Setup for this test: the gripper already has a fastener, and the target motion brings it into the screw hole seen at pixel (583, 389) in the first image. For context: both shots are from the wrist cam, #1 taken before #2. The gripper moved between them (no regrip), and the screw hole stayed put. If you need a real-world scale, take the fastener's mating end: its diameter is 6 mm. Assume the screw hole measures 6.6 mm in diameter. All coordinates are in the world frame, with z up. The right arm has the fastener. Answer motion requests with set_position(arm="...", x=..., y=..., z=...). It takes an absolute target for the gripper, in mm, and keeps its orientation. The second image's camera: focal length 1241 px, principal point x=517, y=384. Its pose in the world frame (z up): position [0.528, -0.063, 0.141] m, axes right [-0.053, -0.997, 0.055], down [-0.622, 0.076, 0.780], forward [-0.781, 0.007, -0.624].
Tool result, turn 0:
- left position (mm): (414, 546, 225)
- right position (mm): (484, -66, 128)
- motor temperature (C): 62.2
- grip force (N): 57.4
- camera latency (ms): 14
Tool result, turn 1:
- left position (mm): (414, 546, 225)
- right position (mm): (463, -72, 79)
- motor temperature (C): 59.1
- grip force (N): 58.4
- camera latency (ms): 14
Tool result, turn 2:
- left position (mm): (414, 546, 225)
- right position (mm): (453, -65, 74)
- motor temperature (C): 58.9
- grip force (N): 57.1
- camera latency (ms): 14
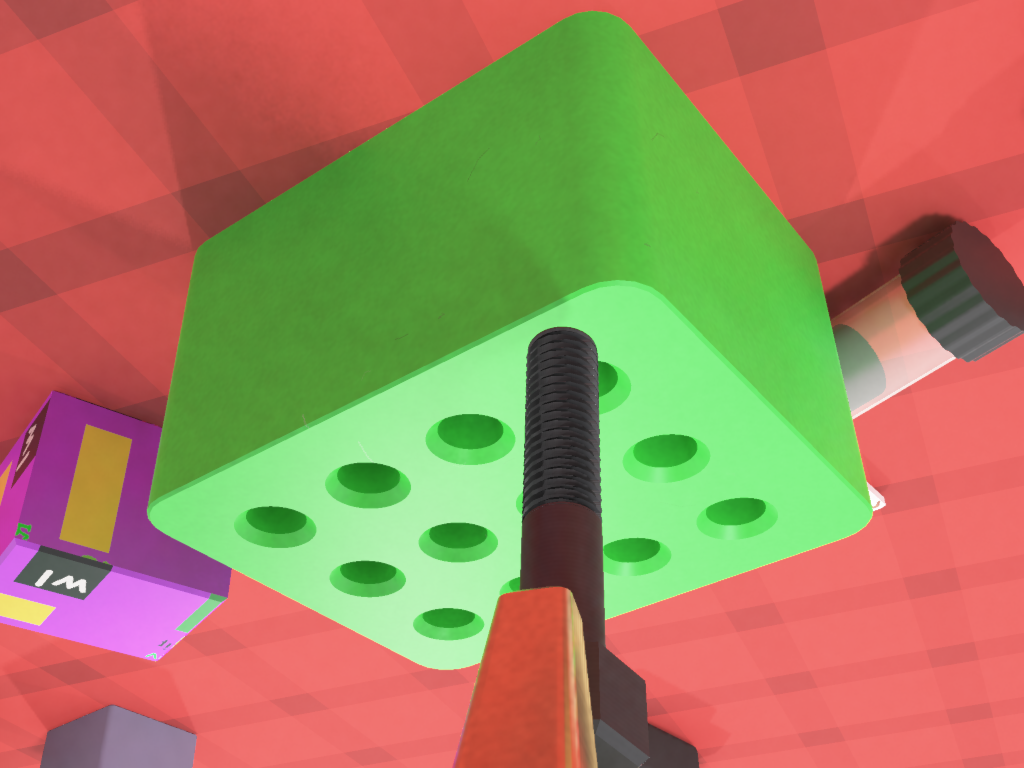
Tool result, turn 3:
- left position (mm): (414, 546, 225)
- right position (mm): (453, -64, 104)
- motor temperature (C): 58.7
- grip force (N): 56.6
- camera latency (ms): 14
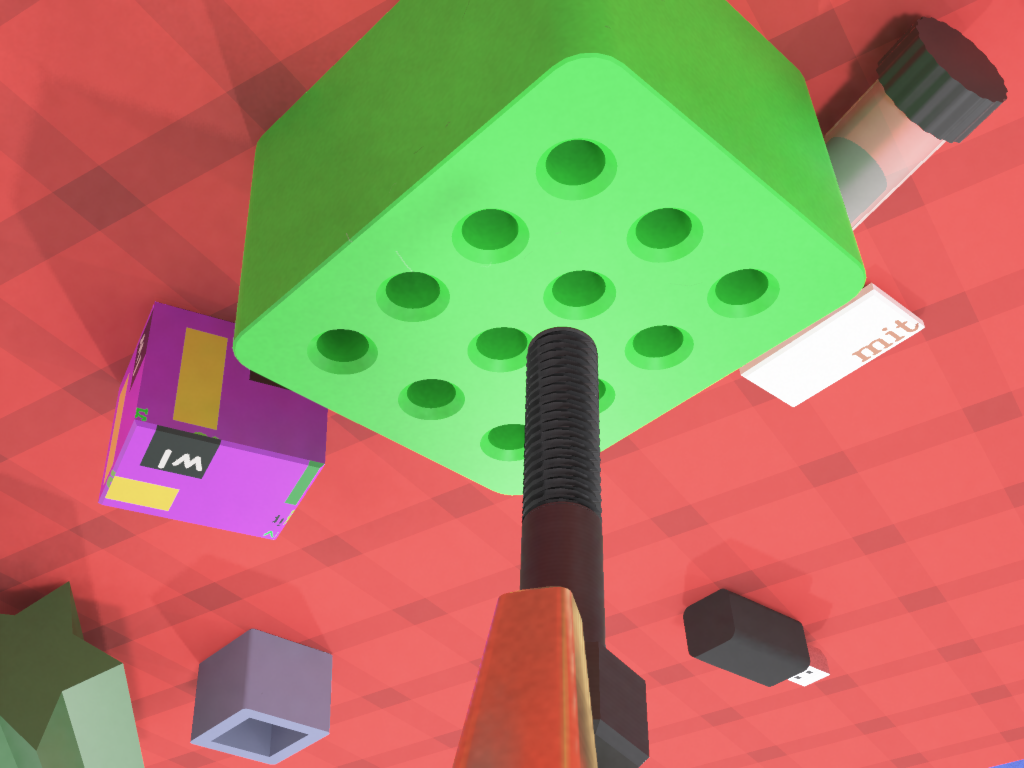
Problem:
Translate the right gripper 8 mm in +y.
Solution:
set_position(arm="right", x=453, y=-56, z=104)
